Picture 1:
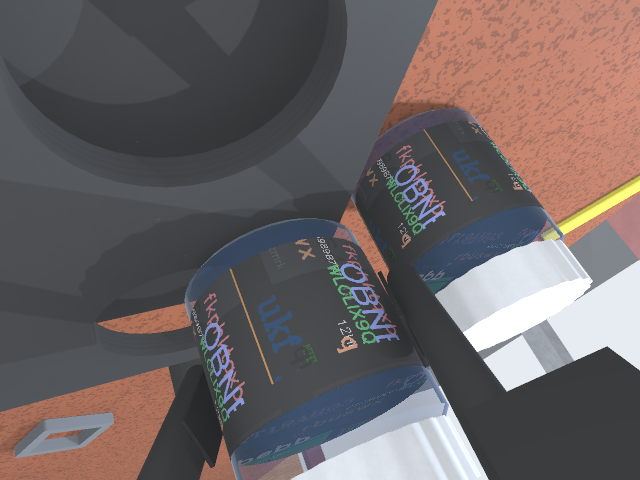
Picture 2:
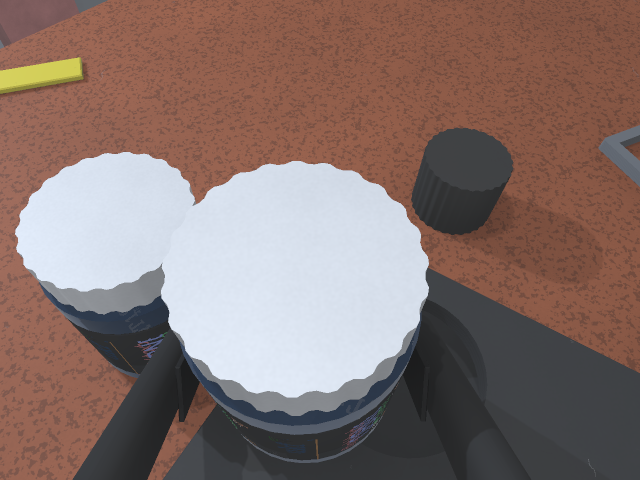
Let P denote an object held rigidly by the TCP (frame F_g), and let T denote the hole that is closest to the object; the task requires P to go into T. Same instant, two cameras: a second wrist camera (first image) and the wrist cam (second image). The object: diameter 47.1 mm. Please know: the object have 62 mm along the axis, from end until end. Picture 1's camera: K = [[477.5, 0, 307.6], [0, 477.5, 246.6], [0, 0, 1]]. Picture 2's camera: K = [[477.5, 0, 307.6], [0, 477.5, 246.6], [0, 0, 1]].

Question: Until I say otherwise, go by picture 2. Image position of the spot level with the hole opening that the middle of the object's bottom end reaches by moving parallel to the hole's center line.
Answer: [305, 373]

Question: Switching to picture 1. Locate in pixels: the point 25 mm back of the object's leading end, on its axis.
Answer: [308, 357]

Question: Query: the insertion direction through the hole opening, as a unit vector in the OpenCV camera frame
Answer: [-0.36, -0.81, 0.47]

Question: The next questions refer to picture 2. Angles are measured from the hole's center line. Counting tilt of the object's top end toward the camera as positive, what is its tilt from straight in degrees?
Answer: 3°

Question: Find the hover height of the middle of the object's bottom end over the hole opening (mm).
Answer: 1.3

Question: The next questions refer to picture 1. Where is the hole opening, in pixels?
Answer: [187, 315]

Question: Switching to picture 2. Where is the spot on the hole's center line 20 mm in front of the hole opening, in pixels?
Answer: [414, 339]

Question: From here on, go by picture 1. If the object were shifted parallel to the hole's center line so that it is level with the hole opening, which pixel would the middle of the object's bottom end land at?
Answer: [270, 268]

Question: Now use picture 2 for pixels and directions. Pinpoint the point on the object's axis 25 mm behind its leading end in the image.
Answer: [302, 340]

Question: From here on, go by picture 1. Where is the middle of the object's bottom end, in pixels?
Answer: [272, 272]

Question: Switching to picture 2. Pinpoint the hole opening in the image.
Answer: [401, 367]

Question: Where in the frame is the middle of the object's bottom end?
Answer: [305, 372]

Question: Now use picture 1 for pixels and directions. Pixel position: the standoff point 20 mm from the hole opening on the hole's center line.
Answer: [205, 384]

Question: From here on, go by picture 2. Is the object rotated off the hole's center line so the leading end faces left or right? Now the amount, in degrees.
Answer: 1 degree right

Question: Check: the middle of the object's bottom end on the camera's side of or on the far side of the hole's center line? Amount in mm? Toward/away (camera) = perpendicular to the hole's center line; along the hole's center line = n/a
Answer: 9.9 mm to the camera's side

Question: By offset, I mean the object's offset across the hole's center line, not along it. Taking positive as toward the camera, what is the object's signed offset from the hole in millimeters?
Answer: +9.9 mm

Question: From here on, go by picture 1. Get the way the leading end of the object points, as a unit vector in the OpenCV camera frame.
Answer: [-0.38, -0.78, 0.51]
